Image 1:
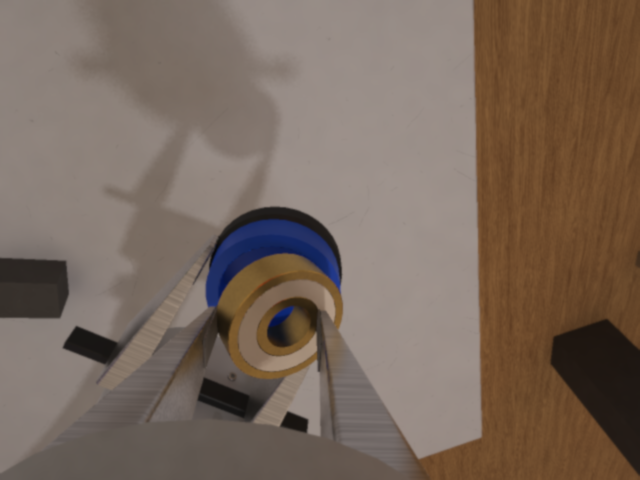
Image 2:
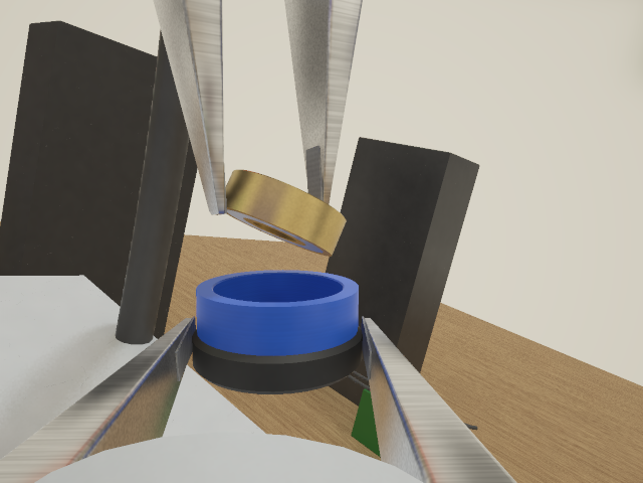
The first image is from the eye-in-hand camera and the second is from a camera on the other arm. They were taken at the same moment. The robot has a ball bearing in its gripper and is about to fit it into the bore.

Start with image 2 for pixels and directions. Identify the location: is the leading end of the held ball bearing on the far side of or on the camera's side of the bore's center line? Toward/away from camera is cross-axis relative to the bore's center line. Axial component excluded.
Far side

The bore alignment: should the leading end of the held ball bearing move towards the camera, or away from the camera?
Towards

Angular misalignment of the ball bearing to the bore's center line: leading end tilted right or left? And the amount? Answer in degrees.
23.4 degrees left

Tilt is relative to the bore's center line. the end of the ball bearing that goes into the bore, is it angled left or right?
left

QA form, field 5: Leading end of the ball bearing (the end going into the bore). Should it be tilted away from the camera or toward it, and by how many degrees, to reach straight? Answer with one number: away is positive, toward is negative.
12.3°
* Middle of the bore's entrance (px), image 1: (273, 295)
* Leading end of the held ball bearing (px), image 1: (274, 307)
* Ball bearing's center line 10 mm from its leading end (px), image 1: (286, 323)
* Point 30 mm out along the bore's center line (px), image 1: (267, 347)
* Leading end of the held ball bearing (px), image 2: (274, 232)
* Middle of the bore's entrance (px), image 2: (279, 285)
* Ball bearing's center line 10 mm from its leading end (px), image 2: (287, 203)
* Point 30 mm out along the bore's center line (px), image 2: (279, 188)
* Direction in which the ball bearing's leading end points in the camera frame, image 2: [-0.38, 0.92, -0.12]
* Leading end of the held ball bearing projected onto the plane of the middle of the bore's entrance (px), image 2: (274, 281)
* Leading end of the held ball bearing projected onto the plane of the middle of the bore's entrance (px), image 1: (276, 282)
